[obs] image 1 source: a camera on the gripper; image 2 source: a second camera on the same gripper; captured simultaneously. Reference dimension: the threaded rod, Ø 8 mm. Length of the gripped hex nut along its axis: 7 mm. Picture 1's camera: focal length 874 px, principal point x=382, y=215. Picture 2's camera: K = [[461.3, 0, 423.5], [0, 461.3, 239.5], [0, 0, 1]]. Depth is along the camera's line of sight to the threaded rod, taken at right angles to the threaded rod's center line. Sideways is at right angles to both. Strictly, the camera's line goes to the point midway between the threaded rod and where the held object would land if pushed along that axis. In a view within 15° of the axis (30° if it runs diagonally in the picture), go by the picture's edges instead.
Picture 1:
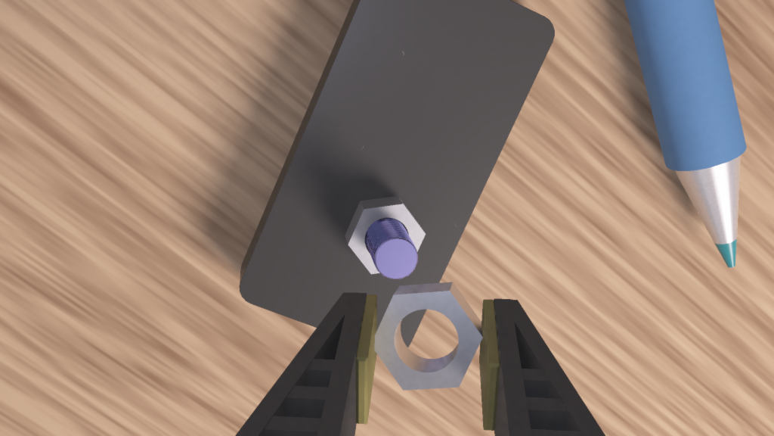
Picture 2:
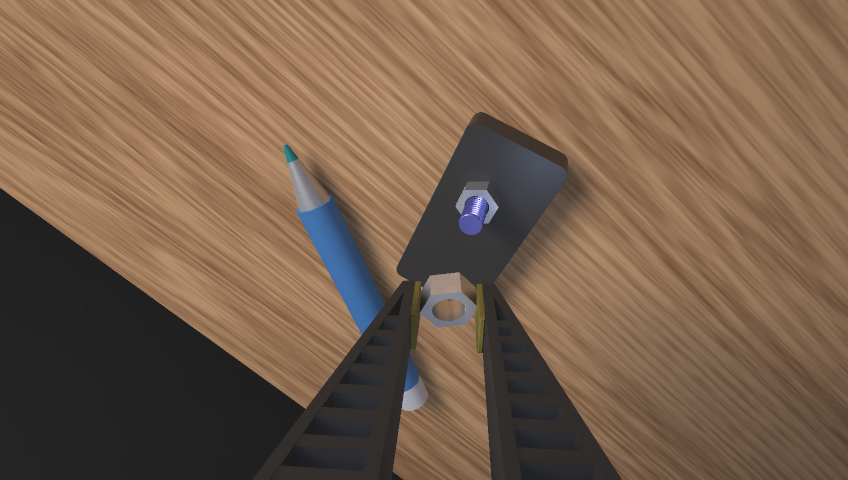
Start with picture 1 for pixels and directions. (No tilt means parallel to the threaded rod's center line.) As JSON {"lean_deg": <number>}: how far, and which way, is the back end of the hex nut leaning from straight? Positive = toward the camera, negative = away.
{"lean_deg": 15}
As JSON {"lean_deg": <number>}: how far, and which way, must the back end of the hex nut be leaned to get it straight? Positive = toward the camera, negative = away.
{"lean_deg": -15}
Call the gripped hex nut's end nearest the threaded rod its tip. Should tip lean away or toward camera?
toward
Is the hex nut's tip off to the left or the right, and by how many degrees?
The right, 10°
